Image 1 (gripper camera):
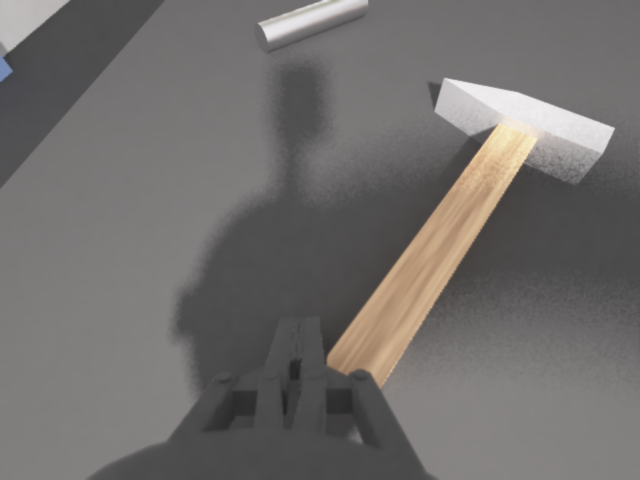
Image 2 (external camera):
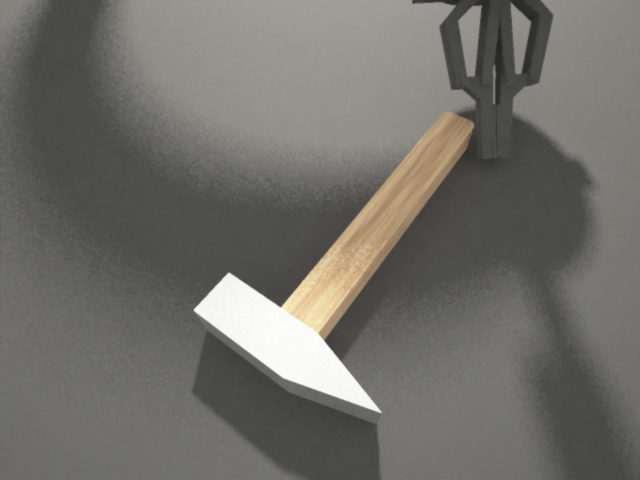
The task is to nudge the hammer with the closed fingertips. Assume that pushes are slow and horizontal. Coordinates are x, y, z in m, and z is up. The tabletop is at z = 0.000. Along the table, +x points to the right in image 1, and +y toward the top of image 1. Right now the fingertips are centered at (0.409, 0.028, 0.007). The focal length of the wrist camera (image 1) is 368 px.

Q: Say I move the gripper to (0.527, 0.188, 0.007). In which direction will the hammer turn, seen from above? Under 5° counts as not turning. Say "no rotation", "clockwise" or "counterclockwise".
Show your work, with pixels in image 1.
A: The push goes from (300, 326) to (477, 103).
In image 1, it goes mostly up.
The center of mass is at (519, 140). Projected to the push's height, it's at (515, 147).
The push's line passes left of the center of mass.
Pushing up, left of the center of mass, turns it clockwise.
Answer: clockwise
